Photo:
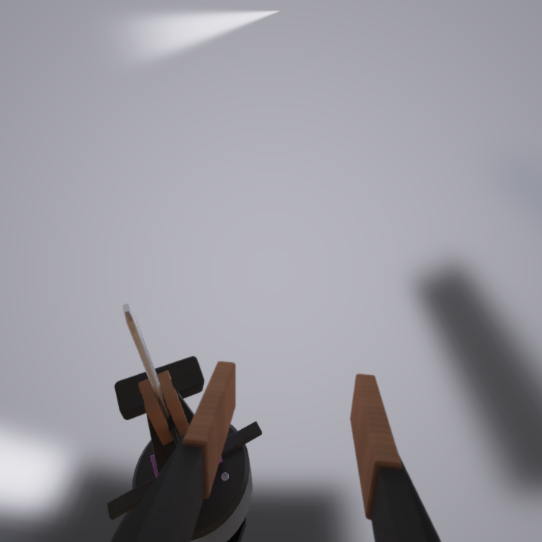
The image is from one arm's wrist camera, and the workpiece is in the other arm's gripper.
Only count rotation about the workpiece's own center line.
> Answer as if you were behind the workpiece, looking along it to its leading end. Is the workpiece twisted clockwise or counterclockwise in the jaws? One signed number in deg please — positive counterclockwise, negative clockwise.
0

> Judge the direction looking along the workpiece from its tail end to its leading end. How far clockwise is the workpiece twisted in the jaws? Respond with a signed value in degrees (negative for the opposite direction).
0
